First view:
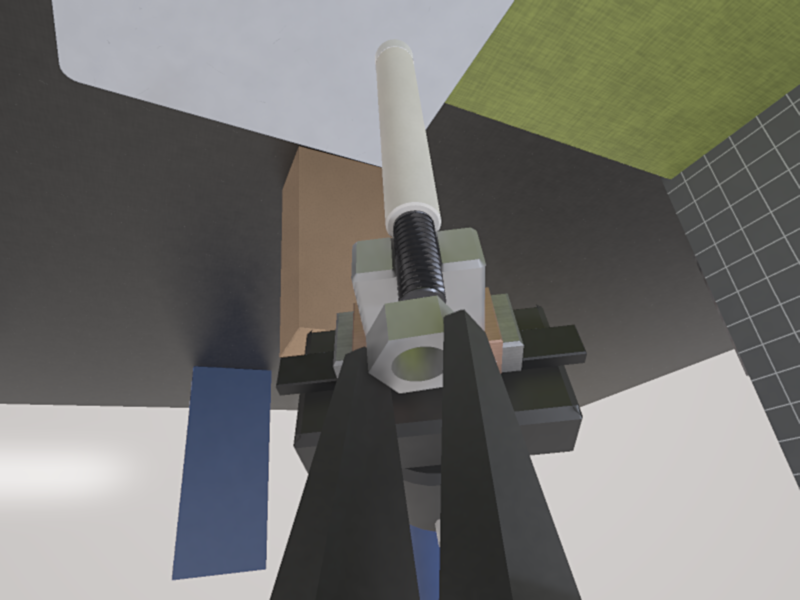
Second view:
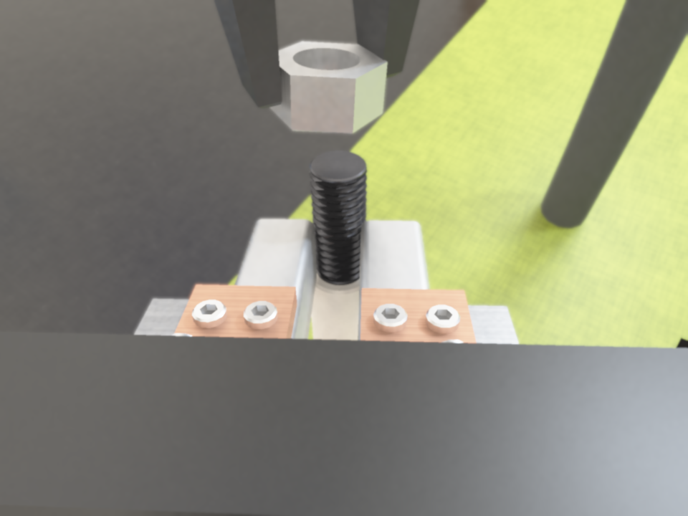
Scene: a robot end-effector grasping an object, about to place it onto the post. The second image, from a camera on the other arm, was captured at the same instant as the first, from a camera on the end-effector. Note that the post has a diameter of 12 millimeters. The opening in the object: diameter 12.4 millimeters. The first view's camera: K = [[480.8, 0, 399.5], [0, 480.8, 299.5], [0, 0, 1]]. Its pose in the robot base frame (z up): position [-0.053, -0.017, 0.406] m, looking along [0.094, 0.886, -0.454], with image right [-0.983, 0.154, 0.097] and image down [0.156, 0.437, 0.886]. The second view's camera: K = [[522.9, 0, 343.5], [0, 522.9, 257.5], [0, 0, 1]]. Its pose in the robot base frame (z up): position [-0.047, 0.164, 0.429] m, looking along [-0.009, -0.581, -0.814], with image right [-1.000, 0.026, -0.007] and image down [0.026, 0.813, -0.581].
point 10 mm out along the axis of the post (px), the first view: (426, 338)
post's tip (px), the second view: (338, 164)
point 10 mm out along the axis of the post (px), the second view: (337, 118)
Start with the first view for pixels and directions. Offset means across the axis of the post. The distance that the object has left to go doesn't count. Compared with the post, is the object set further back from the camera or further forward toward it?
Further forward
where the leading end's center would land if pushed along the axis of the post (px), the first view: (411, 295)
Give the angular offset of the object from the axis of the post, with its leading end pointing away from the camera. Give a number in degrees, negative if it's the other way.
3
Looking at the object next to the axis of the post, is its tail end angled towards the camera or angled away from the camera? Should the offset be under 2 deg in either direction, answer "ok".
towards
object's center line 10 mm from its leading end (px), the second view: (326, 59)
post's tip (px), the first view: (422, 305)
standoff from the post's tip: 9.4 mm
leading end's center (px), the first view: (414, 327)
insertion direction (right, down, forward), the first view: [-0.06, -0.77, 0.64]
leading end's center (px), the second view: (325, 111)
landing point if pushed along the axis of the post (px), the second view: (327, 153)
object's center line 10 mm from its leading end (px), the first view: (420, 364)
